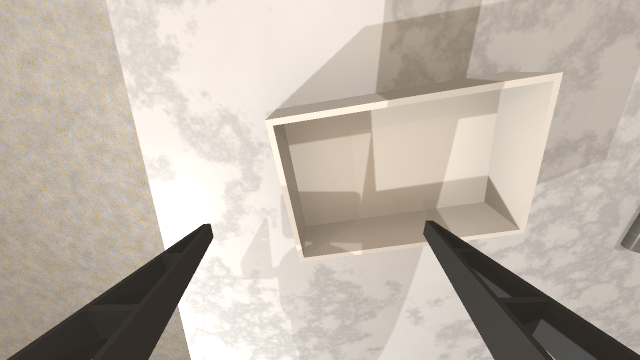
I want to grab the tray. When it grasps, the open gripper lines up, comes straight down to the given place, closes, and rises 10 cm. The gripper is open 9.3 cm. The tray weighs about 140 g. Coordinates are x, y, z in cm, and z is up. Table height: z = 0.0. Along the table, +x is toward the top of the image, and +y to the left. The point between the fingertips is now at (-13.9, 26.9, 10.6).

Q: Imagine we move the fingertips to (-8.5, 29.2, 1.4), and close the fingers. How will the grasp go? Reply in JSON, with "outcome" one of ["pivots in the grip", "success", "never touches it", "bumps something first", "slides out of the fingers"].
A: {"outcome": "never touches it"}

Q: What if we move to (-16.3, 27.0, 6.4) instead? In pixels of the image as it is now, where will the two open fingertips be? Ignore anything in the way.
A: (243, 220) and (388, 218)

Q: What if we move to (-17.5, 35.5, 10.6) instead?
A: (49, 290) and (238, 287)

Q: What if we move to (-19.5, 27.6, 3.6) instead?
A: (250, 235) and (367, 233)

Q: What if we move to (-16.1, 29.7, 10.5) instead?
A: (162, 266) and (356, 263)

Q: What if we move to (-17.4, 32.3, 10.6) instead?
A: (115, 289) and (303, 285)

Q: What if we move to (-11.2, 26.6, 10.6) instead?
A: (207, 171) and (445, 168)

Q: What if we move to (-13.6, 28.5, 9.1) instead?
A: (189, 206) and (380, 203)

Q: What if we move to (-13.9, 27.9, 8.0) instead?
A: (212, 200) and (385, 198)
